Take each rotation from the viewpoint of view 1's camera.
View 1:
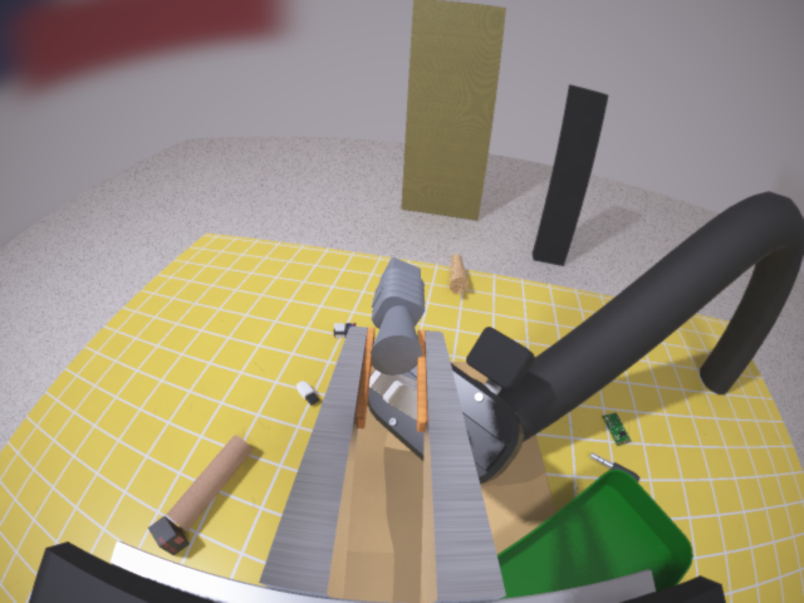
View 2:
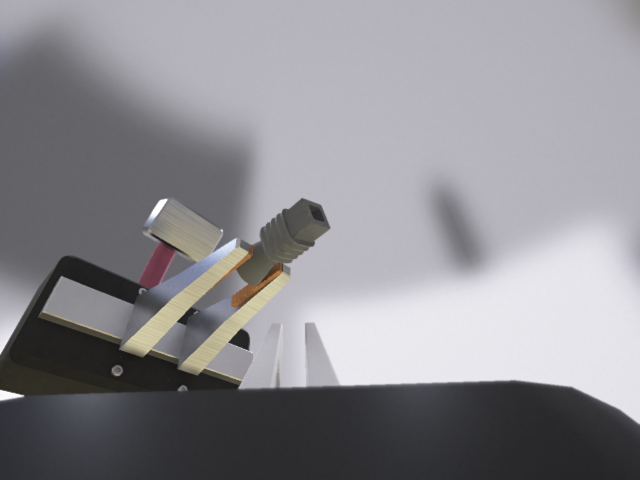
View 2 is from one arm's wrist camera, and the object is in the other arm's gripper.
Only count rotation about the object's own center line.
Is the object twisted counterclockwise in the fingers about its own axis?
no

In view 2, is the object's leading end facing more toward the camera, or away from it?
toward

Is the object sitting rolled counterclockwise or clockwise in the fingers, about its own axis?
clockwise
